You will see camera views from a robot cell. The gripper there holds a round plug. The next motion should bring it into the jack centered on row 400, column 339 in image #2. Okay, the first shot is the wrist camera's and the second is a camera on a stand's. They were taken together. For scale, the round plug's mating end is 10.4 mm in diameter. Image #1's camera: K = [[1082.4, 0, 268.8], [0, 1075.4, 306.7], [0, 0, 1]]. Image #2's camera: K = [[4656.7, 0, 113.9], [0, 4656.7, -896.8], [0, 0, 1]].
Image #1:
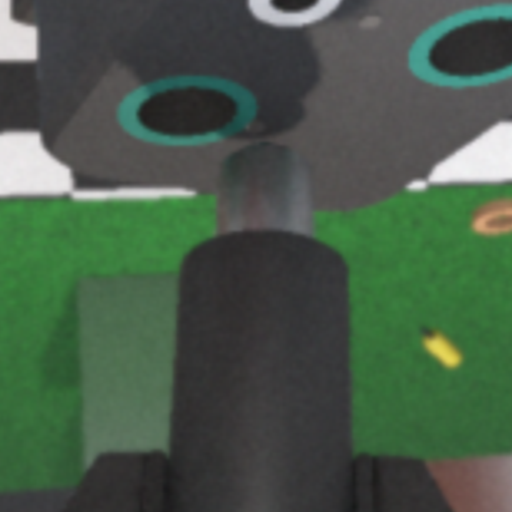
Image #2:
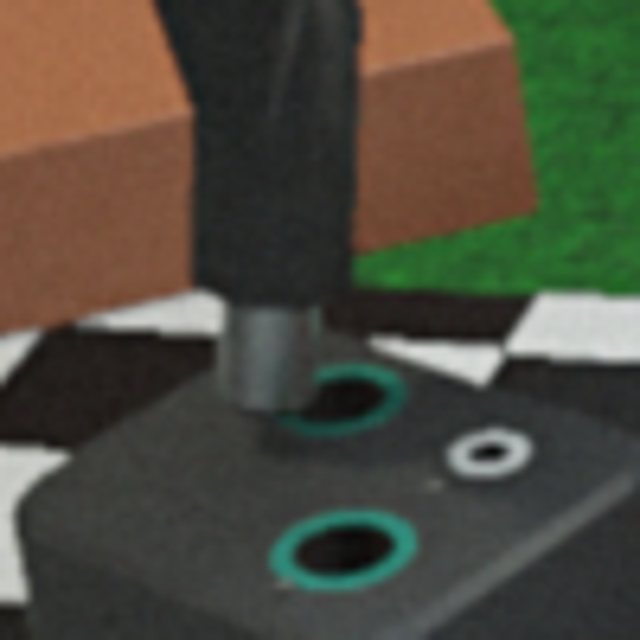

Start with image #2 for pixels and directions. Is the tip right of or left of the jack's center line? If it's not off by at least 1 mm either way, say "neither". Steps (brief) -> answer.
Tip at (266, 403), jack at (339, 400)
Gap along the axis ≈ 3.9 mm
Pushed straight in, it lands at (272, 438)
Its miss has a component of 72.4 px left
Scale that way ≈ 9.51 px/mm
Offset = 72.4 / 9.51 = 7.6 mm
=> Left
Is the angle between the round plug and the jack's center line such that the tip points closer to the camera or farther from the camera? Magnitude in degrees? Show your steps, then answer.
If it were straight, the round plug would be seen about 62° from end-on
It's seen about 66° from end-on
Its rear end leans 66 - 62 = 4° farther from the camera, so its tip points closer to the camera
=> 4° closer
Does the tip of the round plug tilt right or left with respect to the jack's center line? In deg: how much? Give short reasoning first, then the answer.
Tip at (266, 403)
30 mm back along its center line: (275, 130)
If it were straight, that would be at (221, 139)
The difference has a component of 54.9 px right
At about 9.69 px/mm, that's 54.9 / 9.69 = 5.7 mm
Its rear end leans asin(5.7 / 30) = 11° that way, so its tip points left
=> 11° left
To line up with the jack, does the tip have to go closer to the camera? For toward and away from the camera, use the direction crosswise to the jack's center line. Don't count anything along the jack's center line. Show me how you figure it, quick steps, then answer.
Image #2: tip at (266, 403), jack at (339, 400)
Image #1: tip at (266, 162), jack at (187, 112)
Let g be the gap along the axis, d the offset away from image #2's camera, and s the offset to the right in image #2
s ≈ -7.6 mm
In image #2 it looks 0.8 mm out along the axis: 0.88 g + 0.47 d = 0.8
In image #1 it looks 8.0 mm across the axis (right is positive): -0.93 d - 0.36 s = 8.0
Solving: g = 3.9 mm, d = -5.7 mm
=> No
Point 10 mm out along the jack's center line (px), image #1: (194, 199)
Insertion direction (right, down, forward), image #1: [-0.10, -0.94, 0.32]
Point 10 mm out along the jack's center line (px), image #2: (325, 314)
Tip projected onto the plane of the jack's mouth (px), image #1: (262, 130)
